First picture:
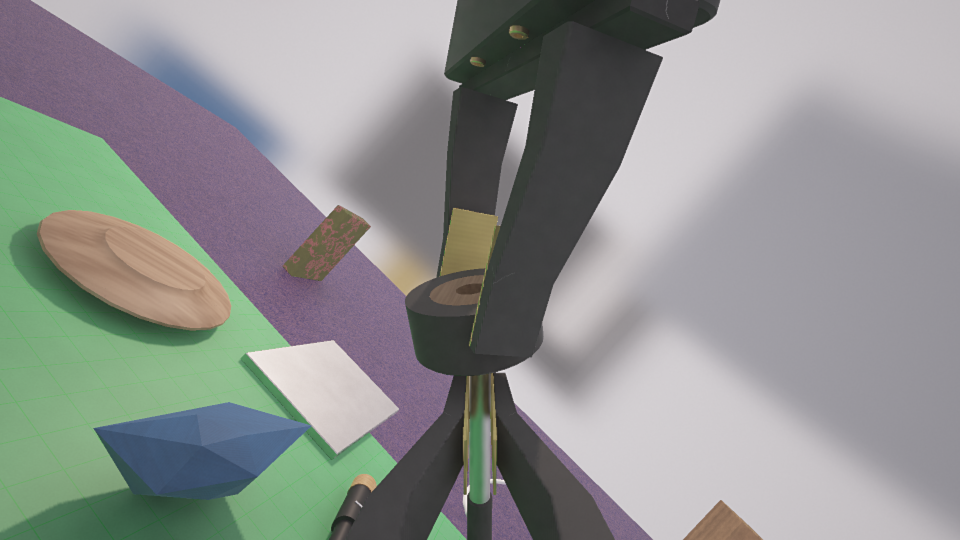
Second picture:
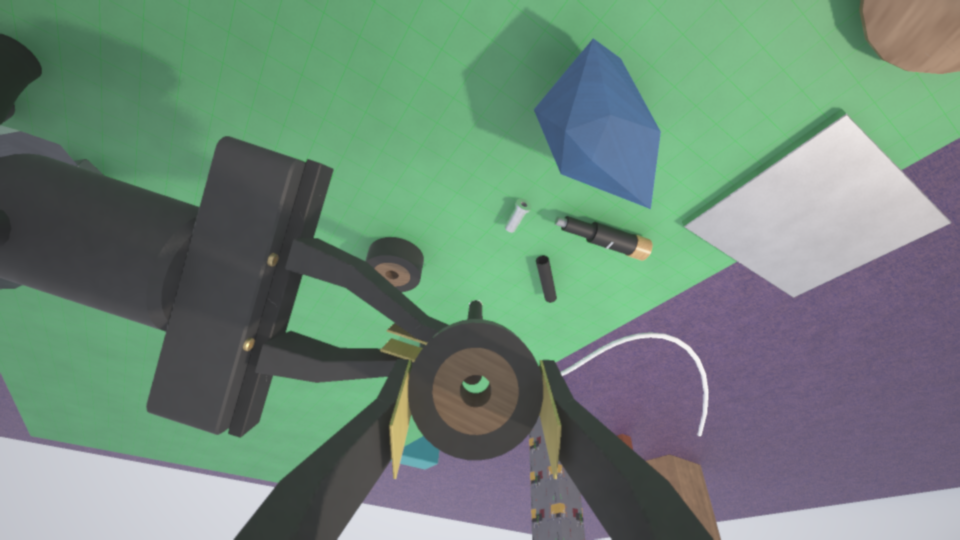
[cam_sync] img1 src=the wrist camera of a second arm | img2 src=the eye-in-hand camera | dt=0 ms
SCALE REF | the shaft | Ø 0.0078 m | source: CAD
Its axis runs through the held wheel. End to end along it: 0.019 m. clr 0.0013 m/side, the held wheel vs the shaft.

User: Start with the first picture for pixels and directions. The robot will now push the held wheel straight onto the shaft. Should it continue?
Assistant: No. Swing the held wheel's tail end 8 deg right and 2 deg away from the camera, pivoting on its leading end. Shift the held wheel 1.4 mm toward the camera. Then push it straight on.
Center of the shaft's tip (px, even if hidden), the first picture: (480, 352)
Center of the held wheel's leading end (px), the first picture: (479, 342)
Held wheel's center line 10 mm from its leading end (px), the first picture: (475, 315)
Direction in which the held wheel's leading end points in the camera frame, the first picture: [0.13, 0.95, 0.29]
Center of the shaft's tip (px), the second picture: (471, 375)
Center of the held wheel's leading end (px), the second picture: (475, 378)
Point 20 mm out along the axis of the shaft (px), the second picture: (470, 396)
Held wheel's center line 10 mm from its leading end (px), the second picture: (475, 384)
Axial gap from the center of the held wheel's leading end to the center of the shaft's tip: 3.0 mm
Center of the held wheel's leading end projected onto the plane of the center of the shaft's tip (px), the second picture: (475, 375)
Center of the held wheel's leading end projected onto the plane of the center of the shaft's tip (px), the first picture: (479, 350)
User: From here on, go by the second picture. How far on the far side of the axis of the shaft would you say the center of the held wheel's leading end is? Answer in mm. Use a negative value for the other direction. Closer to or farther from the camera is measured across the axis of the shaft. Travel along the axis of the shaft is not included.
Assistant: +0.1
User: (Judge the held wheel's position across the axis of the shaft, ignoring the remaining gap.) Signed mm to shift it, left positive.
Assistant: 1.5 mm
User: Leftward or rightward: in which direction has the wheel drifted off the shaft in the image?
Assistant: Rightward
